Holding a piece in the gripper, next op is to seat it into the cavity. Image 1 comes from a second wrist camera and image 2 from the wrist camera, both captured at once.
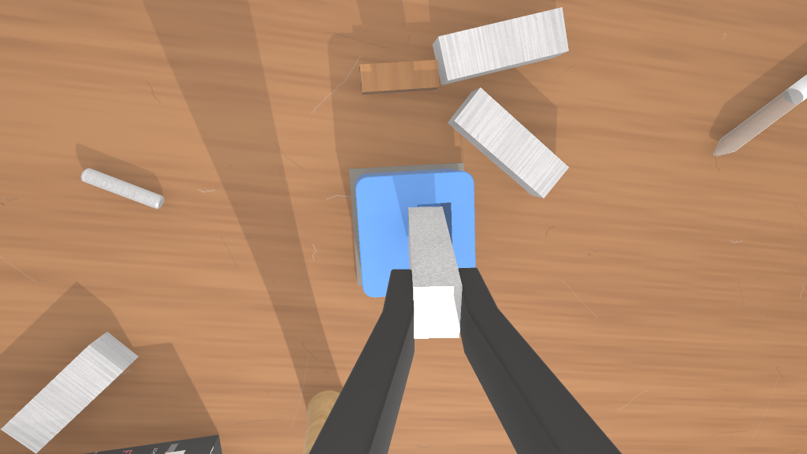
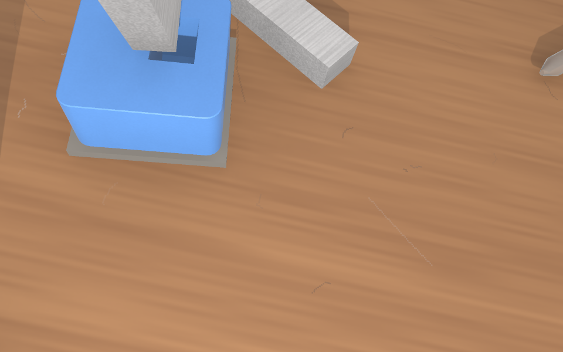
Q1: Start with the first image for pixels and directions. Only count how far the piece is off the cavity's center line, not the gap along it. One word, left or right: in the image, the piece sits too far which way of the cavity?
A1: left
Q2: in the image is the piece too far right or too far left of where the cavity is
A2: too far left
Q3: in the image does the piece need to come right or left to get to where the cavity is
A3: right
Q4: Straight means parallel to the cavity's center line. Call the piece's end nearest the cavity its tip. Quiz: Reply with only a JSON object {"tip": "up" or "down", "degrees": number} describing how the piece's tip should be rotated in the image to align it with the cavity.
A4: {"tip": "down", "degrees": 15}
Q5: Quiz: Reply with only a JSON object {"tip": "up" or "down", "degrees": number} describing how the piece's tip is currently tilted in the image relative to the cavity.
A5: {"tip": "up", "degrees": 15}
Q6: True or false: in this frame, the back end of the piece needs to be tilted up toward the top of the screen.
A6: True
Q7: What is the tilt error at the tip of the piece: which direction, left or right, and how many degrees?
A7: Right, 6°
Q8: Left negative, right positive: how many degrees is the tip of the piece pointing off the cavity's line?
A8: 6°
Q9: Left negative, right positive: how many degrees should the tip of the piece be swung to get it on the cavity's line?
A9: -6°
